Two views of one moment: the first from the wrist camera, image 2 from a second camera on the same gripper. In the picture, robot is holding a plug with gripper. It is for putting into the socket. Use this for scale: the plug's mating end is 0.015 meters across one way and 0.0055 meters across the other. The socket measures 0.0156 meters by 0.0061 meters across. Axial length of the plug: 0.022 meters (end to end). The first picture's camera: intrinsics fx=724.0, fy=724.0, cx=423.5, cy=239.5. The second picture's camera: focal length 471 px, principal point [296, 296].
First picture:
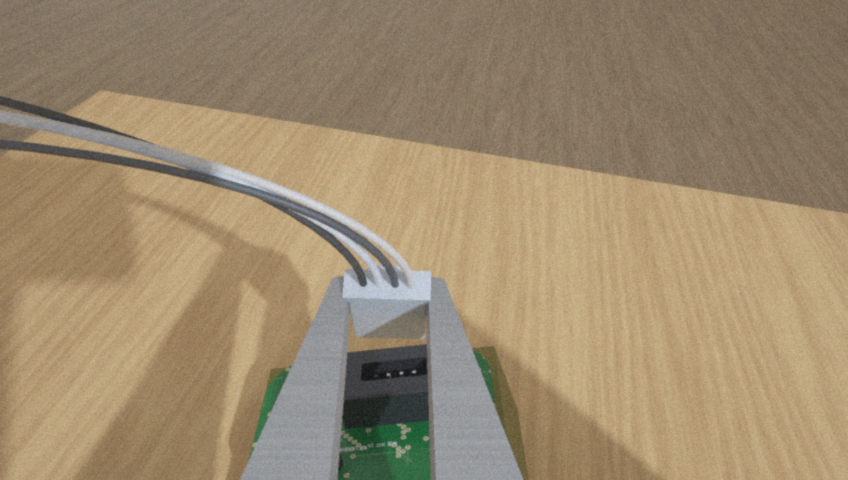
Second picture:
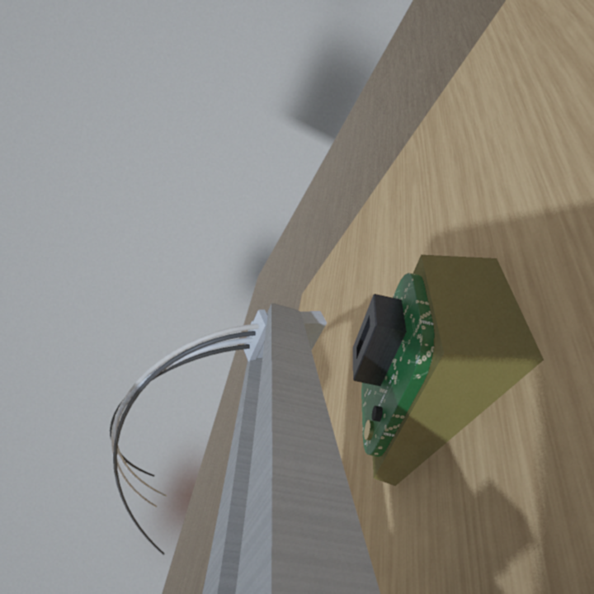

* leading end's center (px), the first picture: [390, 326]
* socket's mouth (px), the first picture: [393, 369]
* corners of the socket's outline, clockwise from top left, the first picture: [361, 363], [426, 356], [427, 374], [360, 381]
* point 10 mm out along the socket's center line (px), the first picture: [387, 336]
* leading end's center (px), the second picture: [315, 332]
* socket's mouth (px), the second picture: [362, 337]
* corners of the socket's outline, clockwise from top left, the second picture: [369, 314], [370, 326], [356, 360], [356, 347]
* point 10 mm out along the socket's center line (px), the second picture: [333, 331]
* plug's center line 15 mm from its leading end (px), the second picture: [273, 335]
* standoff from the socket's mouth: 16 mm
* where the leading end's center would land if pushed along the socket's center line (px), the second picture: [364, 342]
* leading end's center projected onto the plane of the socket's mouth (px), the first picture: [401, 382]

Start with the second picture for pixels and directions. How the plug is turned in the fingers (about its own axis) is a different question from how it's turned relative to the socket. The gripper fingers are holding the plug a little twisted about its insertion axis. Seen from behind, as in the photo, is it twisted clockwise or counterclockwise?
Clockwise

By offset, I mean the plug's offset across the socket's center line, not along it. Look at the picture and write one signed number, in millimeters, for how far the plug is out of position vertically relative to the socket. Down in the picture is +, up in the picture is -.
+2 mm

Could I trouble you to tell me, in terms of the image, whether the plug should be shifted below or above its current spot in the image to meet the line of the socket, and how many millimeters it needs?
Above, 2 mm

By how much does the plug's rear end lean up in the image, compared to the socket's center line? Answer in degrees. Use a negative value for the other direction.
-13

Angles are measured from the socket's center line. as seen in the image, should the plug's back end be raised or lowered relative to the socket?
it should be raised.

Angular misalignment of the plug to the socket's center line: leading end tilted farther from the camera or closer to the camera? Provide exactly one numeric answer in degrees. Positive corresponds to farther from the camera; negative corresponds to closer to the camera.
27

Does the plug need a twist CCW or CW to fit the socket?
It needs a 4° twist CCW.

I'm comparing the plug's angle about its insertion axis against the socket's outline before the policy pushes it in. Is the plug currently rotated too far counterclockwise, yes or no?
No.

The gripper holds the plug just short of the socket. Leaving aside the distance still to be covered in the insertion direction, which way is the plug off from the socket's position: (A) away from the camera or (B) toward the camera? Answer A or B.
B

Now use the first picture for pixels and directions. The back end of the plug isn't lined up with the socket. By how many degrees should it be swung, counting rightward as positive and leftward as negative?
-2°

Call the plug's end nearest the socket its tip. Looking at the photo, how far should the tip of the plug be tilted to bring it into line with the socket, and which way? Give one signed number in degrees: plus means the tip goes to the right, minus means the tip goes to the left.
2°
